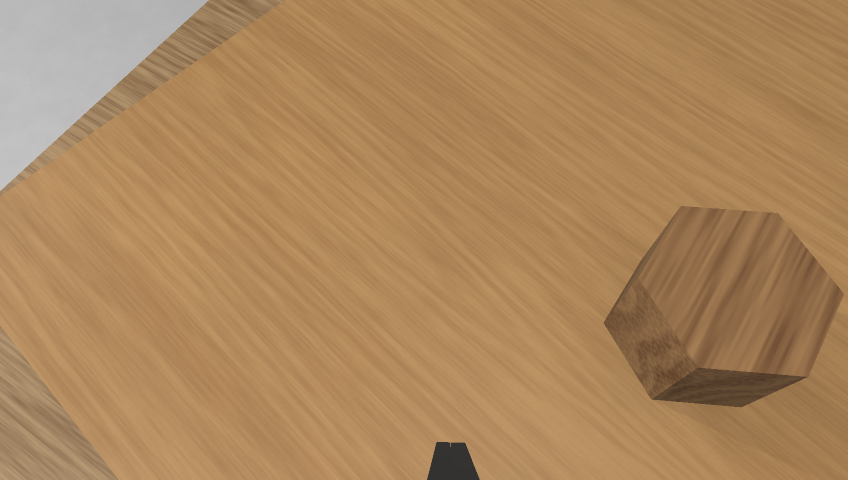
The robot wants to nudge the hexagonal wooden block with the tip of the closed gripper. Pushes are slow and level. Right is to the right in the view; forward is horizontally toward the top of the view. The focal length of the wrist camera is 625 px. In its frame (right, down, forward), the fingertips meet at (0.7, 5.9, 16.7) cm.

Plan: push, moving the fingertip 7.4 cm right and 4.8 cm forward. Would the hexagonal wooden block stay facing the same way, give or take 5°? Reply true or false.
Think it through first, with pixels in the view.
The push goes from (450, 460) to (692, 291).
In the view, it goes mostly right.
The center of mass is at (712, 309). Projected to the push's height, it's at (720, 302).
The push's line passes above the center of mass.
Pushing right, above the center of mass, turns it clockwise.
Answer: false

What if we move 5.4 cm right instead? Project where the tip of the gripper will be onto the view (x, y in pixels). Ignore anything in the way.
(655, 460)

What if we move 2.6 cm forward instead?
(448, 364)

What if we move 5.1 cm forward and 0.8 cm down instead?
(446, 292)

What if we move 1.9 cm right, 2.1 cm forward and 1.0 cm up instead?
(522, 371)

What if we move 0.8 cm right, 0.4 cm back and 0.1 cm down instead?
(479, 475)
